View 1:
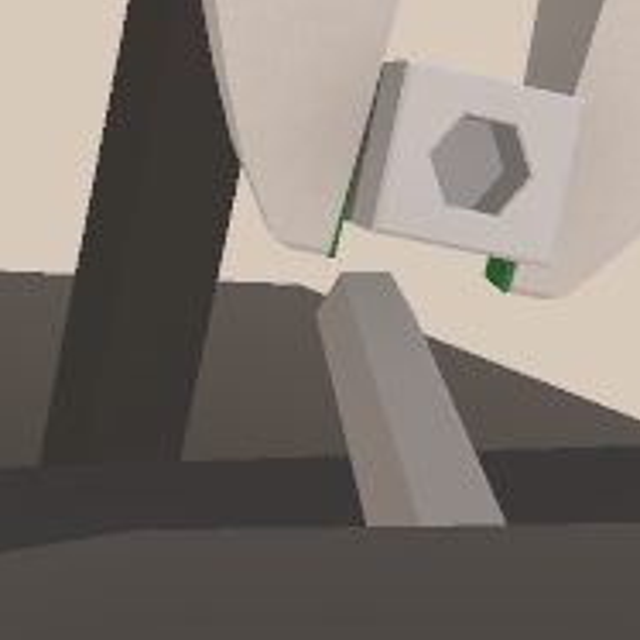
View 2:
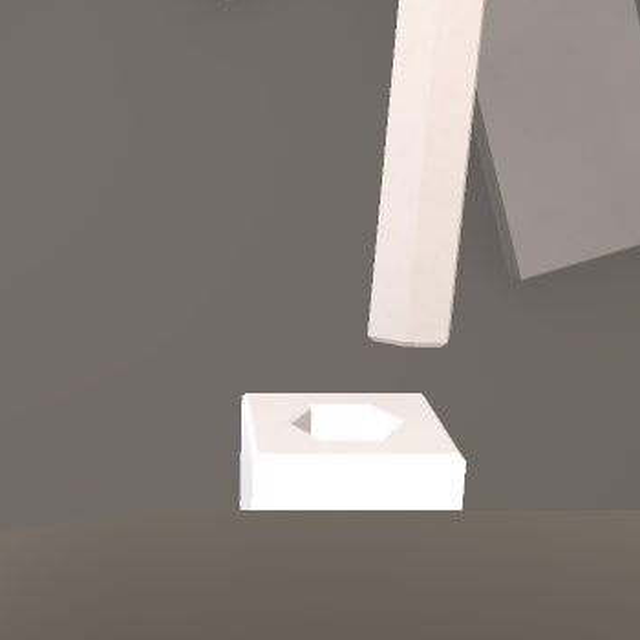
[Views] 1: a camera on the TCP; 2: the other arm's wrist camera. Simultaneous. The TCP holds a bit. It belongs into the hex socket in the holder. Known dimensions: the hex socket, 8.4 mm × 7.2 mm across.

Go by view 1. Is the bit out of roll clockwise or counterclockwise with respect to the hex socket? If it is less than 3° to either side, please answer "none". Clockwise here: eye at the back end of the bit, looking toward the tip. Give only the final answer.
Counterclockwise
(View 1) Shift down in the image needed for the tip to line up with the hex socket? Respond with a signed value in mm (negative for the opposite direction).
-11.1
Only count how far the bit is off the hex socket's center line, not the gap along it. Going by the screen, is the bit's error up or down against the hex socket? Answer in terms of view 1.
The error is down on the screen.
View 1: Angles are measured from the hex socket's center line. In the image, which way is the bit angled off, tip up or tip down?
Tip up
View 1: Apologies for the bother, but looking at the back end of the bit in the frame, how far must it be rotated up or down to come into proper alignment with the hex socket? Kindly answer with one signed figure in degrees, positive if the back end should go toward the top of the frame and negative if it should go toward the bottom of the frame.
+7°
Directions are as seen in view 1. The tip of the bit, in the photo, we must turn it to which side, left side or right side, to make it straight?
left
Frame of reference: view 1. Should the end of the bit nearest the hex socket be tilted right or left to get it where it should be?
left
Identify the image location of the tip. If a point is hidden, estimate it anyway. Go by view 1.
(364, 312)
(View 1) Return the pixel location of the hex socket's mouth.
(480, 165)
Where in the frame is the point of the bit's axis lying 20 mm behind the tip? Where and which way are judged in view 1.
(387, 381)
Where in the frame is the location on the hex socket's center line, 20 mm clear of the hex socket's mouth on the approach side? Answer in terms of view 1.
(546, 178)
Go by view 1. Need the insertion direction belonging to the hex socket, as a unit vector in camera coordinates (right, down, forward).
[-0.12, -0.11, 0.99]
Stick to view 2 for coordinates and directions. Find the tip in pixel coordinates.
(408, 341)
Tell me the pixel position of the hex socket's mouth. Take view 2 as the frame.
(345, 421)
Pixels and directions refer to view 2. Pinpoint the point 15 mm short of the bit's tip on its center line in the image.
(426, 164)
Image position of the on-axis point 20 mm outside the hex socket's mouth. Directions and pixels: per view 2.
(358, 153)
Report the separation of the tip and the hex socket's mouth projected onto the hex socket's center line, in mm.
2.4
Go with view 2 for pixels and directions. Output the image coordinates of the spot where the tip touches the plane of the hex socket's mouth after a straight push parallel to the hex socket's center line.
(406, 368)
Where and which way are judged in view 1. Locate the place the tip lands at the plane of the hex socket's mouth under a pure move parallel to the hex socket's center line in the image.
(359, 308)
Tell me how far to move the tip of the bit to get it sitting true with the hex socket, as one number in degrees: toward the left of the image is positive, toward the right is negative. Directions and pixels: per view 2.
-2°
